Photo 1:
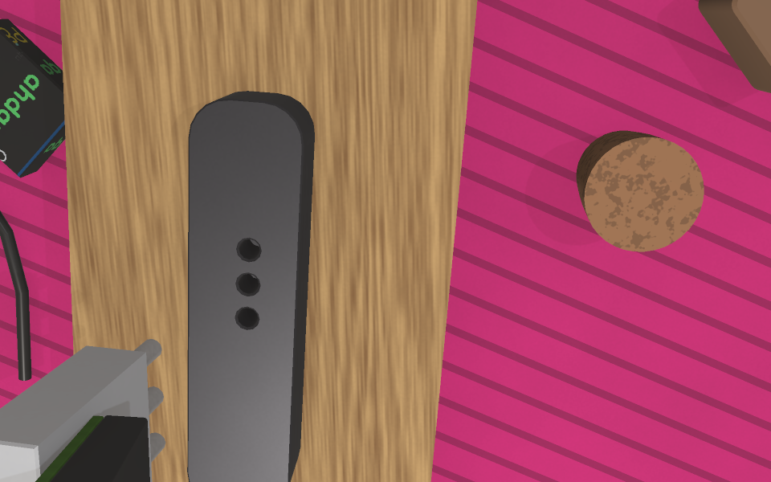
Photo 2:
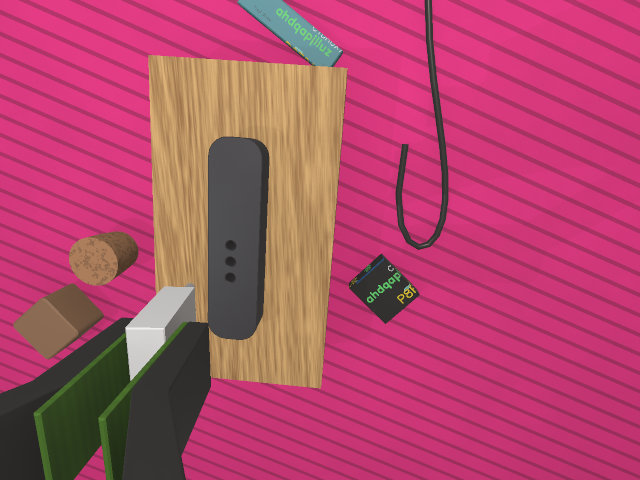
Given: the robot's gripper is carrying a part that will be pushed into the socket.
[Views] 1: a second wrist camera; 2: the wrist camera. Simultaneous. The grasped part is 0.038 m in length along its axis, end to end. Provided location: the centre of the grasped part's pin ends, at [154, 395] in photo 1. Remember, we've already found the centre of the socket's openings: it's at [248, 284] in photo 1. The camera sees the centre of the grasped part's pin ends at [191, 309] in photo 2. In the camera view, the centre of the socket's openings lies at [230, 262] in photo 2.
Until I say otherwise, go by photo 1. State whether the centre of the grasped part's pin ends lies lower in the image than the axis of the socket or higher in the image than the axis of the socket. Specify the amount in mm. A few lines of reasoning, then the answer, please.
Tip at [154, 395], socket at [248, 284]
Gap along the axis ≈ 54.8 mm
Pushed straight in, it lands at [236, 283]
Its miss has a component of 0.7 px toward the top of the picture
Scale that way ≈ 4.3 px/mm
Offset = 0.7 / 4.3 = 0.2 mm
Final answer: higher, 0.2 mm

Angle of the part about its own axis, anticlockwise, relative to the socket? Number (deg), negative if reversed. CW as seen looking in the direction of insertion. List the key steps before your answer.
Across its tip, its midline runs from [145, 394] to [162, 396]
Matched to the socket, that would run from [145, 394] to [162, 397]
So it's rolled about 2° anticlockwise
Final answer: 2

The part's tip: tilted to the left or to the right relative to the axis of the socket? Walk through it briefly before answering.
Tip at [154, 395]
10 mm back along its center line: [124, 425]
If it were straight, that would be at [131, 426]
The difference has a component of 7.3 px to the left
At about 6.74 px/mm, that's 7.3 / 6.74 = 1.1 mm
Its rear end leans asin(1.1 / 10) = 6° that way, so its tip points to the right
Final answer: right

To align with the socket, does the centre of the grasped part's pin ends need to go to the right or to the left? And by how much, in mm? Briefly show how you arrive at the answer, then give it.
Tip at [154, 395], socket at [248, 284]
Gap along the axis ≈ 54.8 mm
Pushed straight in, it lands at [236, 283]
Its miss has a component of 11.3 px to the left
Scale that way ≈ 4.47 px/mm
Offset = 11.3 / 4.47 = 2.5 mm
Final answer: right, 2.5 mm
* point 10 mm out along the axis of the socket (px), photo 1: [237, 300]
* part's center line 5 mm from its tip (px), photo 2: [187, 316]
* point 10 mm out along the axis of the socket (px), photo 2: [224, 268]
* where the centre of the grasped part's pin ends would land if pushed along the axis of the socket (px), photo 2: [235, 262]

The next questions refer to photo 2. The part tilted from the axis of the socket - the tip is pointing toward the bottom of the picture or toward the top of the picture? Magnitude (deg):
up, 1°
